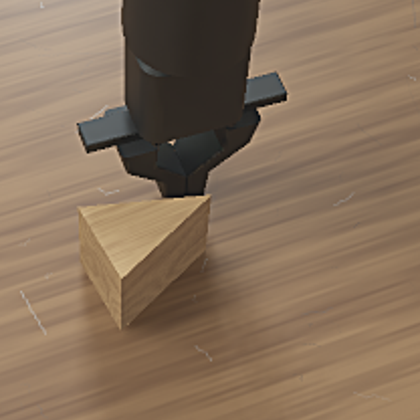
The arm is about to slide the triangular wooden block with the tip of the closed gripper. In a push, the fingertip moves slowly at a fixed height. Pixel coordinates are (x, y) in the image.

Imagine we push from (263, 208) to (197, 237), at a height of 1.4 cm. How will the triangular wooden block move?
It slides along with almost no turn.
